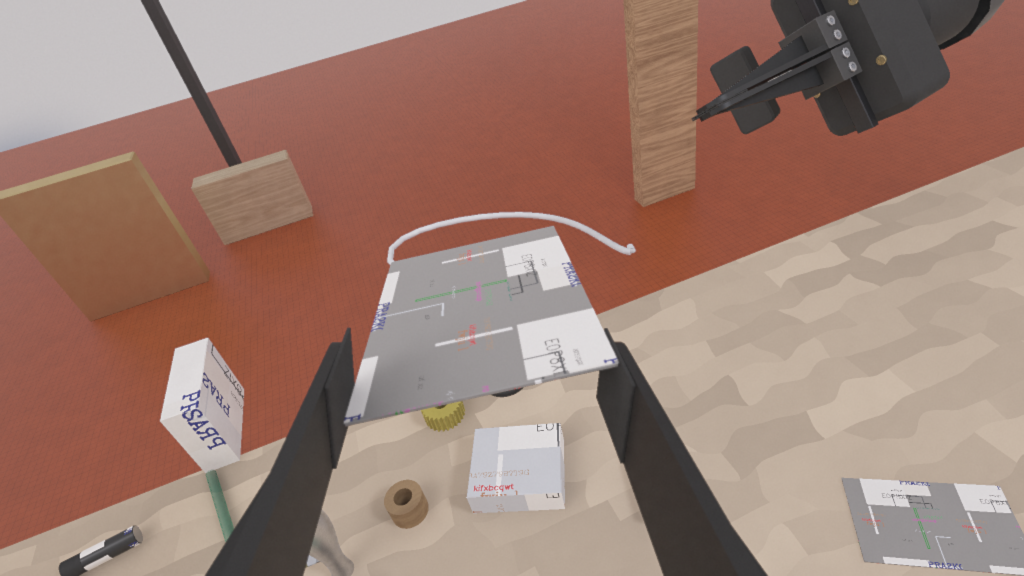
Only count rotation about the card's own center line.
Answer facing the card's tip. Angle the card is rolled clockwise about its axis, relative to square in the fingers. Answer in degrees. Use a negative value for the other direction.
14

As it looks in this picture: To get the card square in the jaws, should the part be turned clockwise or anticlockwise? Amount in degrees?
Clockwise, 14°

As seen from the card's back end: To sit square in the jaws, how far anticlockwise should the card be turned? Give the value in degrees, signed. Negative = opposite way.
-14

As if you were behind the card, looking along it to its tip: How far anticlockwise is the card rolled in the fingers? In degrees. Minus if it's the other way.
14
